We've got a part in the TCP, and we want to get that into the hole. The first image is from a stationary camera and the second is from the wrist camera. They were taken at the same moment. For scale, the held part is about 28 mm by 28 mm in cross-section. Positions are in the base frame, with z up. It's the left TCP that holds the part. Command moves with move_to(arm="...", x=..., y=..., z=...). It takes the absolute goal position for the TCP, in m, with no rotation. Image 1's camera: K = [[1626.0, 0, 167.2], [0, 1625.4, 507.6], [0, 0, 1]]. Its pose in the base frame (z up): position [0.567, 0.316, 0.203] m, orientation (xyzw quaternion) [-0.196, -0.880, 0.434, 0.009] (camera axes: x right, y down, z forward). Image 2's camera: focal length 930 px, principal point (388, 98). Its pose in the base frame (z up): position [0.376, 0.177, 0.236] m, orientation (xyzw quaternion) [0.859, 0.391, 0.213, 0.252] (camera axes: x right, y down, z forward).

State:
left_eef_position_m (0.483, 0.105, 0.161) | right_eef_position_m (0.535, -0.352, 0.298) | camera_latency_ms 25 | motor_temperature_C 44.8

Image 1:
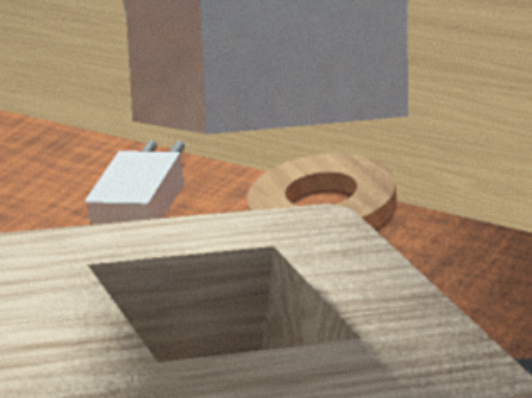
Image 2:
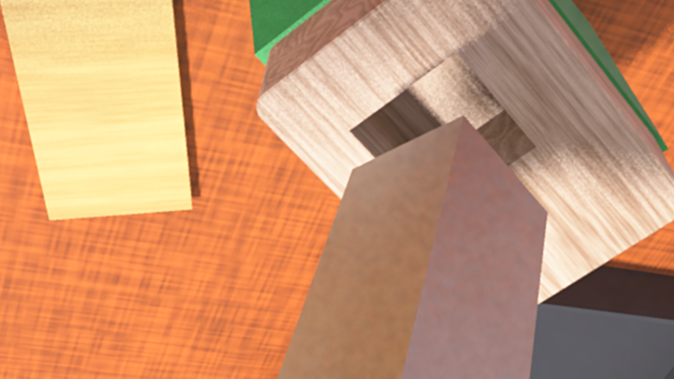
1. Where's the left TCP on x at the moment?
0.483

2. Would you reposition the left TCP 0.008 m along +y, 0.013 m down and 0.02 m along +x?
move_to(arm="left", x=0.503, y=0.113, z=0.148)
